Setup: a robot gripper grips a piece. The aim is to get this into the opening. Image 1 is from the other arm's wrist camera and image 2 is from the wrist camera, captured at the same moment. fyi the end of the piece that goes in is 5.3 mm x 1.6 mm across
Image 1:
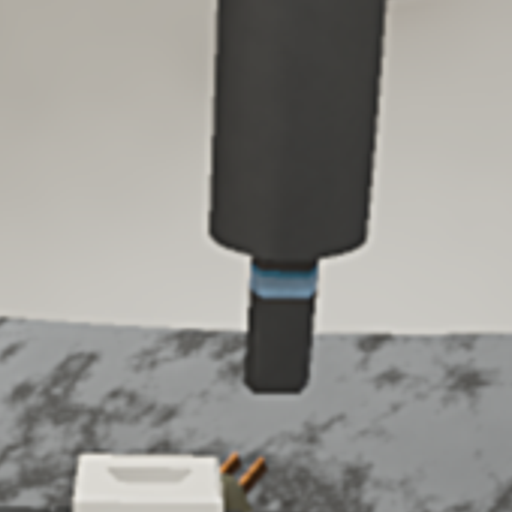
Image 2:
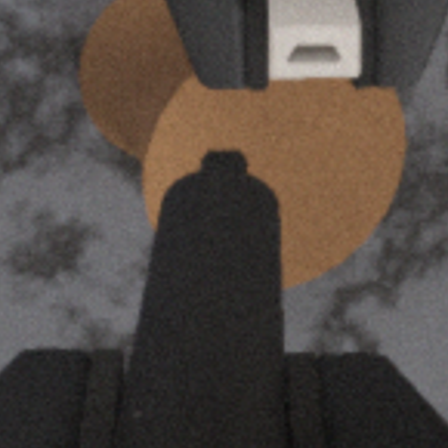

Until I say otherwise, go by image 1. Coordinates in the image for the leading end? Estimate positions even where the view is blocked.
(276, 390)
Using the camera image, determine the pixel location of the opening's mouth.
(148, 475)
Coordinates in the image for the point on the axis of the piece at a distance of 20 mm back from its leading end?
(293, 156)
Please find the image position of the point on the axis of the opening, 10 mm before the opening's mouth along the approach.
(151, 346)
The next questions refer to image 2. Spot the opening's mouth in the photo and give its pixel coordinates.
(314, 53)
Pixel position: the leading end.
(224, 155)
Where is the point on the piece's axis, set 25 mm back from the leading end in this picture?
(216, 261)
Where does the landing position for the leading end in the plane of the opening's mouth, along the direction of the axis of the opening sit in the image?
(224, 152)
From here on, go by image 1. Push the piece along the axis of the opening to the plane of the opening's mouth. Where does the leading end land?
(275, 398)
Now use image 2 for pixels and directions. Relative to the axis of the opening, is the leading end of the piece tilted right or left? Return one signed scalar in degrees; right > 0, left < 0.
0
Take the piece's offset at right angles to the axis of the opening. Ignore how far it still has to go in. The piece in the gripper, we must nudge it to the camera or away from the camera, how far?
To the camera, 11.9 mm.
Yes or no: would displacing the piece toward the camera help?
Yes
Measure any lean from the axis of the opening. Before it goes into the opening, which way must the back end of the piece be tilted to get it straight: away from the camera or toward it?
The back end must be tilted 6° away from the camera.
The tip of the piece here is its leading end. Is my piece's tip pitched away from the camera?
Yes.
